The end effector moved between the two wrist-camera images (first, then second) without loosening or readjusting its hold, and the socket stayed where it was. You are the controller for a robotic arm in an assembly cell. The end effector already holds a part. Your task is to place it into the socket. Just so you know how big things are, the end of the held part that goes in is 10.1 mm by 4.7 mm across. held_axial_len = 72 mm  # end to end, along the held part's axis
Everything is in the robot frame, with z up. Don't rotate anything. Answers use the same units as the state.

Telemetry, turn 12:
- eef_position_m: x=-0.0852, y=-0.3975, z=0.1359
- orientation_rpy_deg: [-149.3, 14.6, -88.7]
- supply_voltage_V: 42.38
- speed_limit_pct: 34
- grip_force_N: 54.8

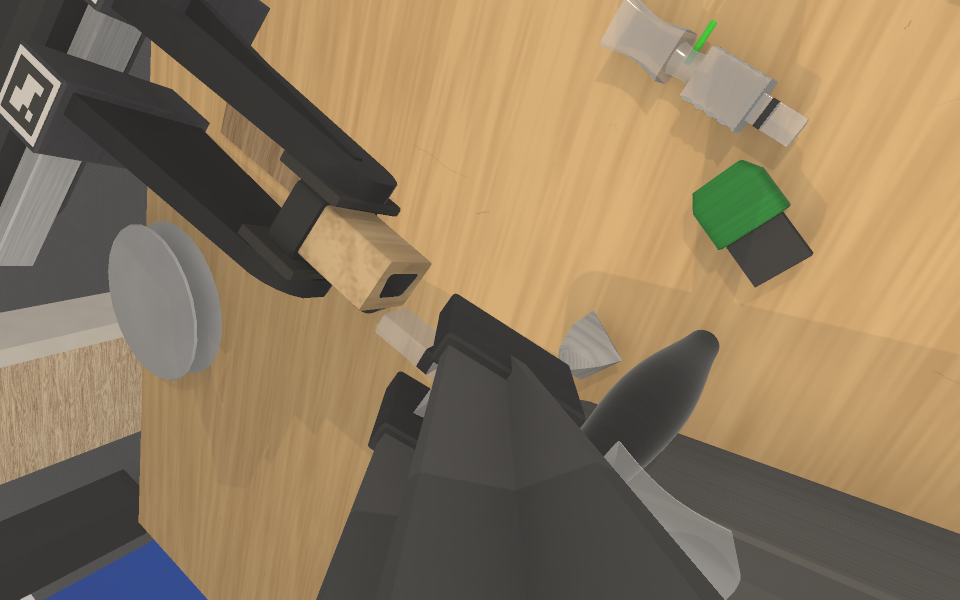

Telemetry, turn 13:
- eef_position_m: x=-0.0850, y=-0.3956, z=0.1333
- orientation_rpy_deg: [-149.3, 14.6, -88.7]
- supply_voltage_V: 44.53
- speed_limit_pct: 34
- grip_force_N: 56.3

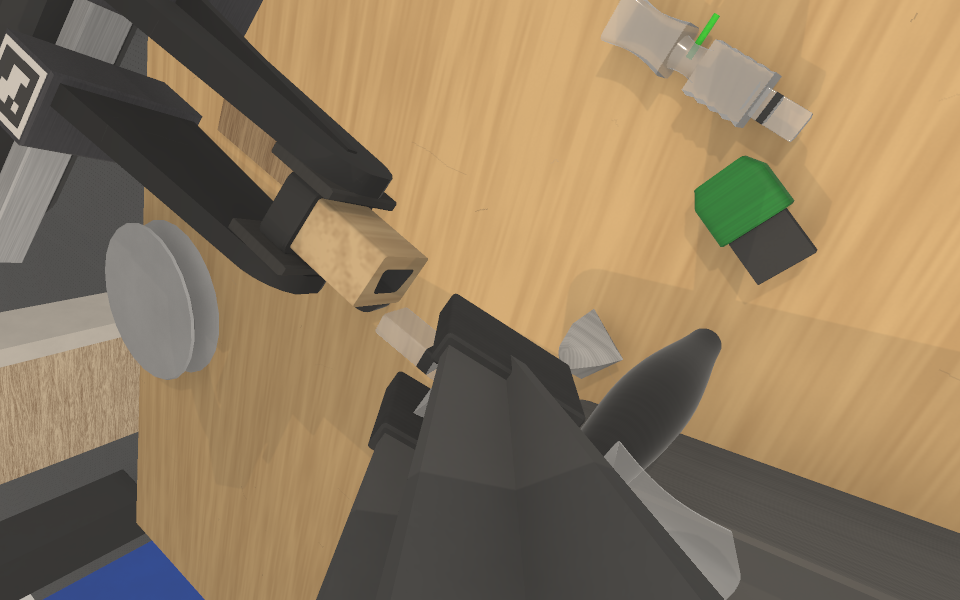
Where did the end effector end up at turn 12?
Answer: x=-0.0852, y=-0.3975, z=0.1359
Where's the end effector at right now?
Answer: x=-0.0850, y=-0.3956, z=0.1333
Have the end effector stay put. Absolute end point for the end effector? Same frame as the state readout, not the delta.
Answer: x=-0.0850, y=-0.3956, z=0.1333
